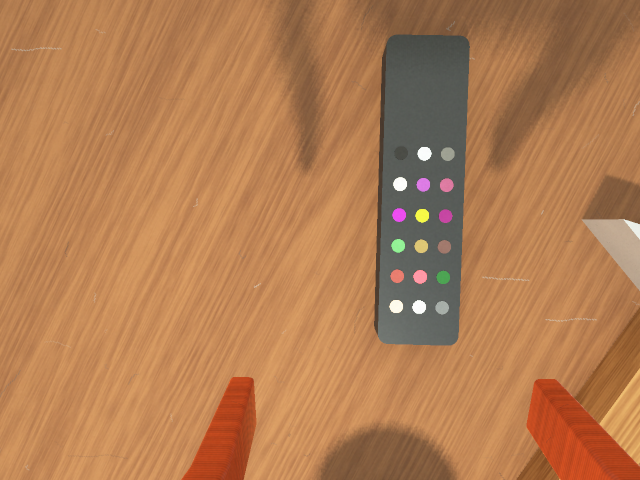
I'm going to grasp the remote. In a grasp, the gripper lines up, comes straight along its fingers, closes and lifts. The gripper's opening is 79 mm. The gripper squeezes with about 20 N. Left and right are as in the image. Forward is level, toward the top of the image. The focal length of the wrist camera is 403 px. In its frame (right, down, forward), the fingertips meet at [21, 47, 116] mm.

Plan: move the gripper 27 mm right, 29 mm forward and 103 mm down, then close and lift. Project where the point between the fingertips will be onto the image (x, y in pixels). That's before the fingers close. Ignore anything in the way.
[412, 266]

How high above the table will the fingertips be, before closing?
10 mm

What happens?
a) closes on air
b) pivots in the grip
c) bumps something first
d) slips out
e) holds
e
